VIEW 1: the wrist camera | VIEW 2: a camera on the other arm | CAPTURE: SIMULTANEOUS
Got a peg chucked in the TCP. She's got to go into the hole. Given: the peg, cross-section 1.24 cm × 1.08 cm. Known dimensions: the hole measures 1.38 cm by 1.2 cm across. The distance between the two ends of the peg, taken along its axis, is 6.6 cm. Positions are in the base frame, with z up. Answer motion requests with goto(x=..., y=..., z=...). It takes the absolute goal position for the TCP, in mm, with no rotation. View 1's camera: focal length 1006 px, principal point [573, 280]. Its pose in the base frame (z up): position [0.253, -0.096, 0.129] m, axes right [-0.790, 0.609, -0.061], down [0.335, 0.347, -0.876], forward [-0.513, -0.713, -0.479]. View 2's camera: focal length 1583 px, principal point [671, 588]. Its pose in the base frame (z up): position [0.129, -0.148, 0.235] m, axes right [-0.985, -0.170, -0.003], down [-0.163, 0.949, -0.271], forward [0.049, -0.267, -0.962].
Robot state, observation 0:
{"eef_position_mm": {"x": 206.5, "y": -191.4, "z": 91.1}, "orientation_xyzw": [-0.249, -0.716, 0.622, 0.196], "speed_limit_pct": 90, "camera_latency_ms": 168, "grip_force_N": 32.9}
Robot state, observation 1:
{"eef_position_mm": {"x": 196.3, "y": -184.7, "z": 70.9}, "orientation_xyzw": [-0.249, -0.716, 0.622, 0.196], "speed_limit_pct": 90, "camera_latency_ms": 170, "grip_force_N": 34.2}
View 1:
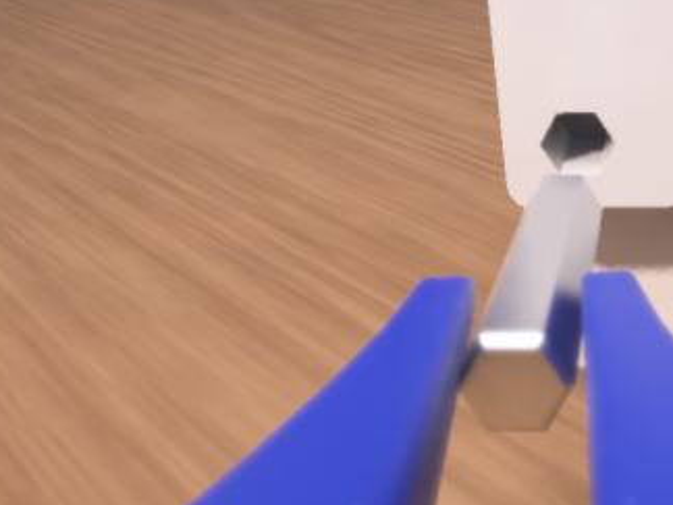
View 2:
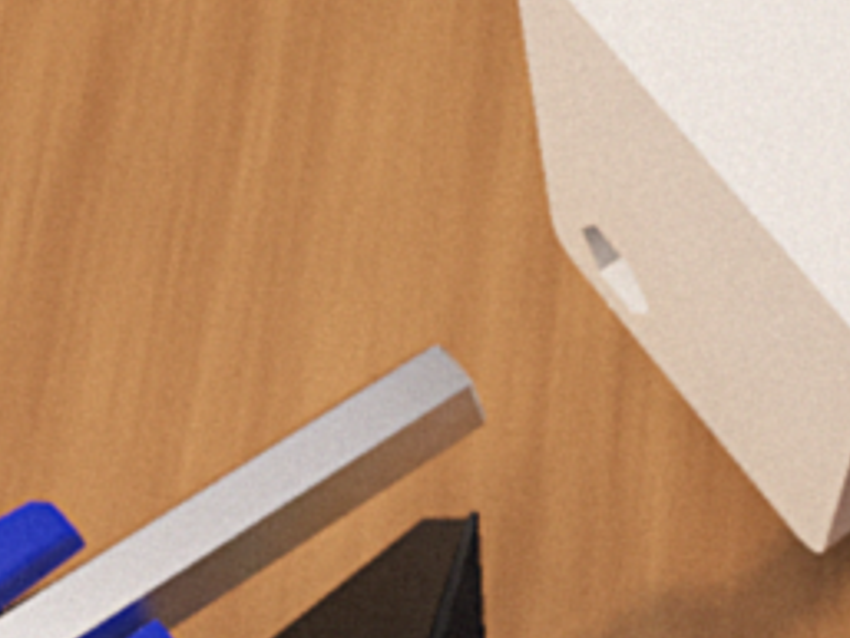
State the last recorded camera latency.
170 ms
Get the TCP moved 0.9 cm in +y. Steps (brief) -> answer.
Now at {"x": 196.3, "y": -184.7, "z": 70.9}
Move by {"x": 0.0, "y": 9.0, "z": 0.0}
x: 196.3 + 0.0 = 196.3
y: -184.7 + 9.0 = -175.7
z: 70.9 + 0.0 = 70.9
So: goto(x=196.3, y=-175.7, z=70.9)
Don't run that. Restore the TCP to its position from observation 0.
goto(x=206.5, y=-191.4, z=91.1)
